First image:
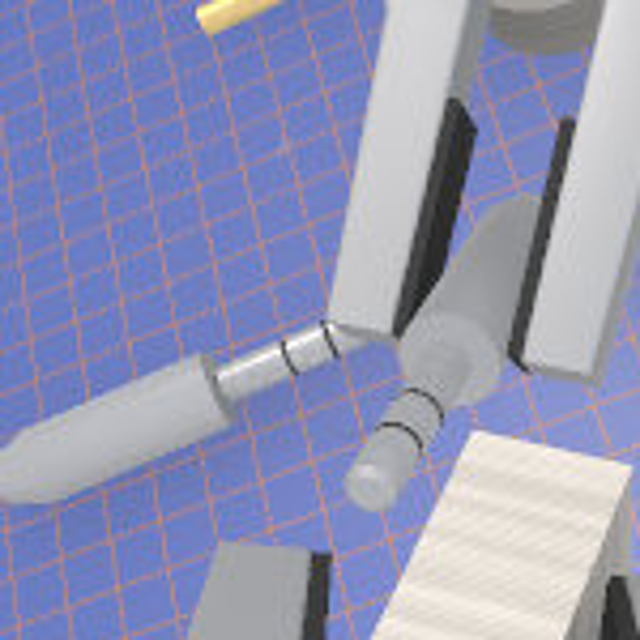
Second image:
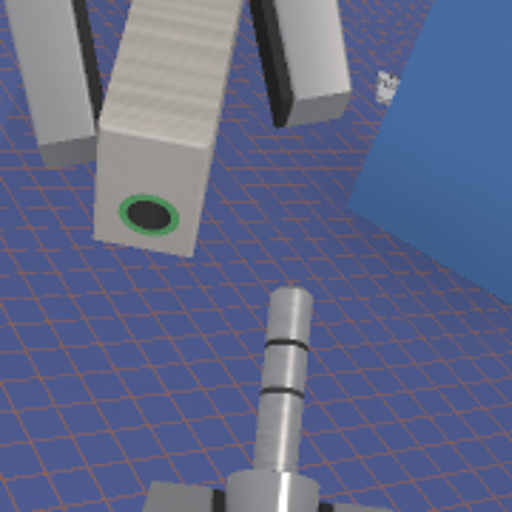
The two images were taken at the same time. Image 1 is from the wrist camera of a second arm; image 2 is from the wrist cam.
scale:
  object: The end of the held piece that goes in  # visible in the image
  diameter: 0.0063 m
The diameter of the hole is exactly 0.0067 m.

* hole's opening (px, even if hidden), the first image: (553, 553)
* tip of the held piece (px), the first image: (367, 493)
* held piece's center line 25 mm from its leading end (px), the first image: (436, 380)
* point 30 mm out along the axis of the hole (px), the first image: (636, 356)
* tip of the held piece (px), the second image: (292, 290)
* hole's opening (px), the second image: (148, 215)
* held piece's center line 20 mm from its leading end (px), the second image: (280, 415)
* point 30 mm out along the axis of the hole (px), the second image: (110, 380)
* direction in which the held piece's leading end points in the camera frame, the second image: [0.11, -0.94, 0.31]
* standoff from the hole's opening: 5.5 mm
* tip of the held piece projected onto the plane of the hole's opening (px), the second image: (296, 263)
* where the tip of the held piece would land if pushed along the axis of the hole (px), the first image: (348, 529)
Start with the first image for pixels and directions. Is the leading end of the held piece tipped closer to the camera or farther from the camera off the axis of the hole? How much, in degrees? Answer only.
14° closer
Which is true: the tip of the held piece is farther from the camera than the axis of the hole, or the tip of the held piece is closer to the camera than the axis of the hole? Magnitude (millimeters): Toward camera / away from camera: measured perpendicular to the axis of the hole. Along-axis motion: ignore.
12.1 mm farther
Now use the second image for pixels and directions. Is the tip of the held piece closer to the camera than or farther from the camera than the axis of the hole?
farther
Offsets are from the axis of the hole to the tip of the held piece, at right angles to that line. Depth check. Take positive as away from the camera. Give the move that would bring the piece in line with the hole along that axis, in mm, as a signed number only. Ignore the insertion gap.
-4.8
